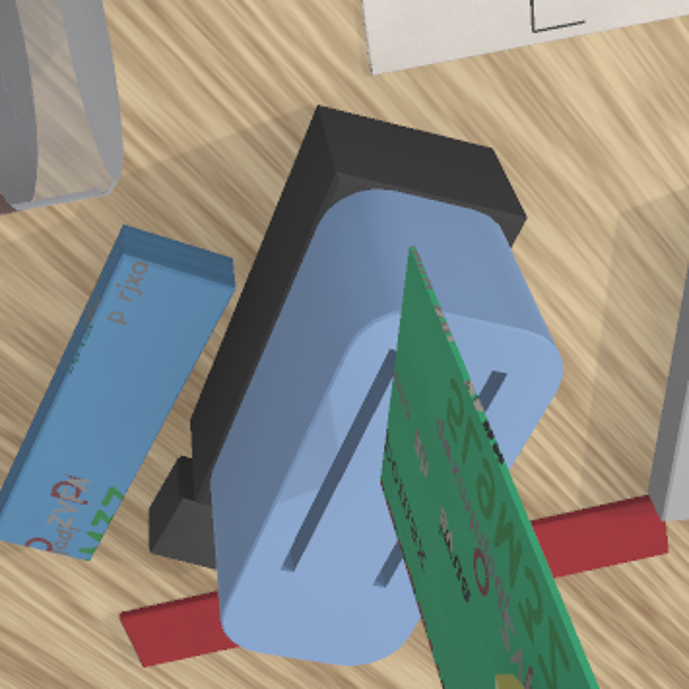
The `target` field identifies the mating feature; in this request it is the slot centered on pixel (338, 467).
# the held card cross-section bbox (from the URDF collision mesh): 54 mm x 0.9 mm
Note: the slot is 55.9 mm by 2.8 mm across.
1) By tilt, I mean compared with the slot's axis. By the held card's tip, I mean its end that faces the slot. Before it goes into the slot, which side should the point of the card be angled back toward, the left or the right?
It should be angled back toward the right.
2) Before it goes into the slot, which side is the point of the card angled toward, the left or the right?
It's angled toward the left.
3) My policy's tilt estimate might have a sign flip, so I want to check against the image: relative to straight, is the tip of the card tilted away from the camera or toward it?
The tip is tilted toward the camera.
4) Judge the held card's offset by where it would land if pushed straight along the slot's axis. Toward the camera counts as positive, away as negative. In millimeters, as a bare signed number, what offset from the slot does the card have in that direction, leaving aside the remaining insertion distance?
24.6
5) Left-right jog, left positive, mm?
13.0 mm
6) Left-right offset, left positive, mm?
-13.0 mm
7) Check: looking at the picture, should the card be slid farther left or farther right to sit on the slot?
Farther left
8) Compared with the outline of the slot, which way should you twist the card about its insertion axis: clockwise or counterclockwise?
Twist it clockwise.
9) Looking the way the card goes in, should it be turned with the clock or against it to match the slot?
With it
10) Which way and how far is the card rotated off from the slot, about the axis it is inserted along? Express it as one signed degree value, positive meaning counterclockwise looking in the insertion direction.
+18°
